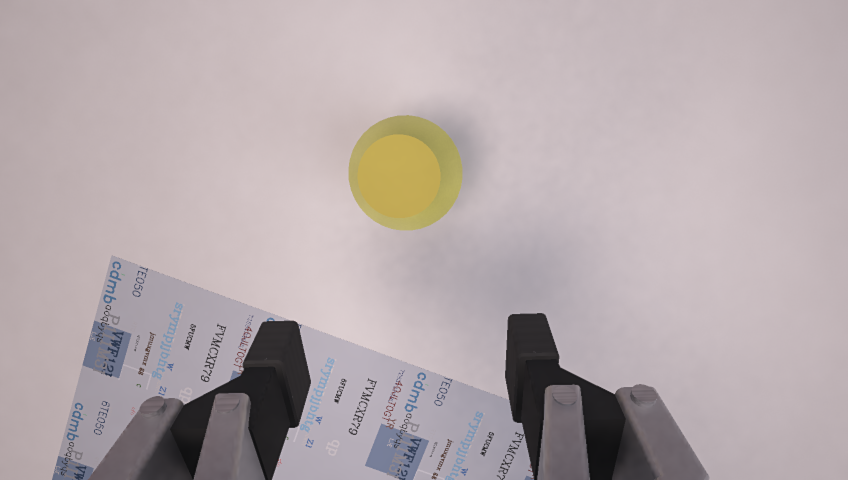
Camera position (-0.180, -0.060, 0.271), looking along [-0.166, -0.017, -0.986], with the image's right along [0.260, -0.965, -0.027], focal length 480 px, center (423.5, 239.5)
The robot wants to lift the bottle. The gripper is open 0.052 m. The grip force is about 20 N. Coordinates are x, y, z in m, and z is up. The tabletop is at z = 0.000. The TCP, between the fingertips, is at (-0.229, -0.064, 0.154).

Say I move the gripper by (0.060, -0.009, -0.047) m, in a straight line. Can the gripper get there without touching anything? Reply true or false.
false
